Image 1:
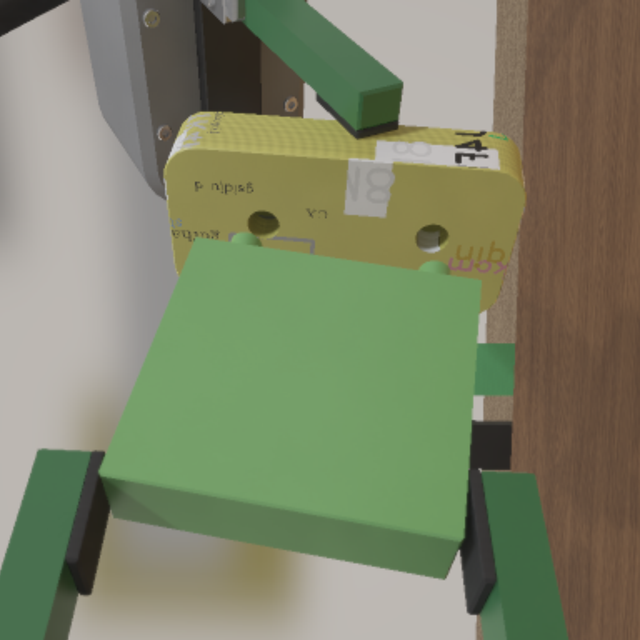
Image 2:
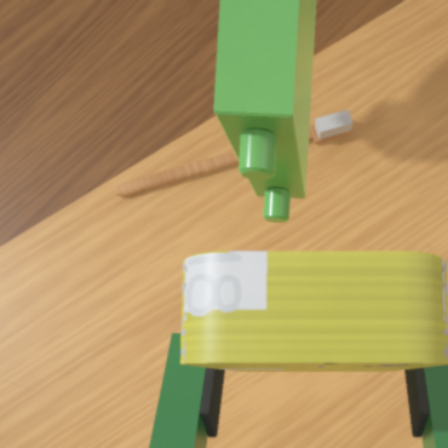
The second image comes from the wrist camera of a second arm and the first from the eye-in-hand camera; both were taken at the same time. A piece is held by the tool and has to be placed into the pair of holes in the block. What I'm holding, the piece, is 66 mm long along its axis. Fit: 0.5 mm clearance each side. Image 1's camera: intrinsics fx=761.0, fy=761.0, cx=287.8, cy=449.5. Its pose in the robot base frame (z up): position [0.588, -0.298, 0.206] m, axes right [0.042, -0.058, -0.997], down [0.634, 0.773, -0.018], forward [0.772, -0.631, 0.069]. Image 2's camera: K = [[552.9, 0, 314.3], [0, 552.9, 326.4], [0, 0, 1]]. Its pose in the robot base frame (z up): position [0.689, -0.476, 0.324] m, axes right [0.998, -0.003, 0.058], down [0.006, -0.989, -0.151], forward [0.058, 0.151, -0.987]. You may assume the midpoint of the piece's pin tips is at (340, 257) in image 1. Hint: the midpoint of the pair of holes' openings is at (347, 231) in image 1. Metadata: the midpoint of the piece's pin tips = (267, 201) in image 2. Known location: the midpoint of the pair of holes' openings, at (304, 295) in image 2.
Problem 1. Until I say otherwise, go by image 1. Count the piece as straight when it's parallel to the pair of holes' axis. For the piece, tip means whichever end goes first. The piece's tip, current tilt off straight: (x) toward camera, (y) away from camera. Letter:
x
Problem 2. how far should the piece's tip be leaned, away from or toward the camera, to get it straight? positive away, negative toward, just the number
+3°
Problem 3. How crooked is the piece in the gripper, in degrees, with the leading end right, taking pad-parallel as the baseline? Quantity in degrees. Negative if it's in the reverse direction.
+9
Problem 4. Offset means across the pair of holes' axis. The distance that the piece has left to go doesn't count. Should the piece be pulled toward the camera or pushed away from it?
pushed
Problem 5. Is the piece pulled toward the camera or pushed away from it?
pulled
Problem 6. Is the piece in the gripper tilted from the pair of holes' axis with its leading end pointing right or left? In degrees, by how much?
right, 5°
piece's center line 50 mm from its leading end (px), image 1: (295, 447)
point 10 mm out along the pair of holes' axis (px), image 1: (344, 258)
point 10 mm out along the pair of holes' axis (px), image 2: (304, 251)
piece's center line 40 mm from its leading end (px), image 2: (278, 23)
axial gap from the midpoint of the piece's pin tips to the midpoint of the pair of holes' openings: 20.9 mm
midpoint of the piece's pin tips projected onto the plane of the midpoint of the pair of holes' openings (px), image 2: (267, 295)
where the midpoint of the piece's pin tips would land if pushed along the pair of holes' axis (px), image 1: (346, 200)
